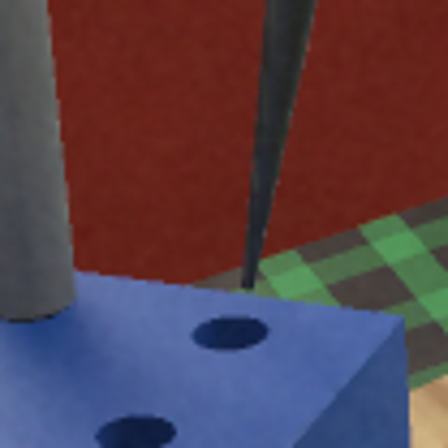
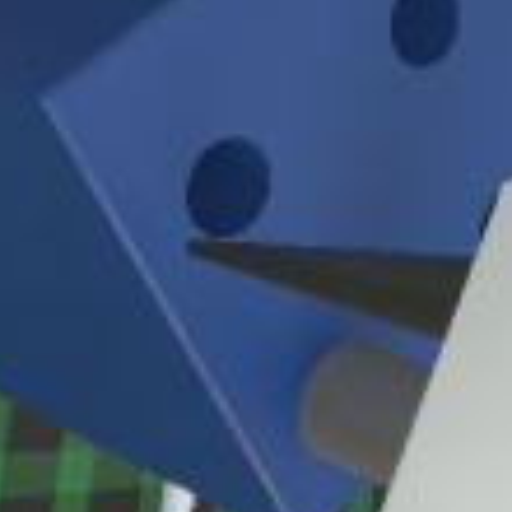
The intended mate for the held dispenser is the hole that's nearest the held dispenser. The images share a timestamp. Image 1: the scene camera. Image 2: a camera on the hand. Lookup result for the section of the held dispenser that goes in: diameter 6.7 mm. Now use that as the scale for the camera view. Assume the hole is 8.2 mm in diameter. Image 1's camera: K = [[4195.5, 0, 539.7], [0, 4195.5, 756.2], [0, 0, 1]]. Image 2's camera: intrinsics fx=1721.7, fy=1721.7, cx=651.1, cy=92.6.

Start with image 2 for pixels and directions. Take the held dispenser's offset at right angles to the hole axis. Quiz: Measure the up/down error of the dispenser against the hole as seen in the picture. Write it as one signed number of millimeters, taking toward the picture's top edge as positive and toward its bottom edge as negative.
-5.3 mm
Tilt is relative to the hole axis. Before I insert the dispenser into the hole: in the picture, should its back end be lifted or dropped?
Dropped
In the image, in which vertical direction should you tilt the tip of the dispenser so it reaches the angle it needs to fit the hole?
Up
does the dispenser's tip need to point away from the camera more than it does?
no
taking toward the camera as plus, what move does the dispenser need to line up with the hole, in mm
-3.2 mm
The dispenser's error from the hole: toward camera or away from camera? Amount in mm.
Toward camera, 3.2 mm.
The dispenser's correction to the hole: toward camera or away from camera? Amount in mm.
Away from camera, 3.2 mm.
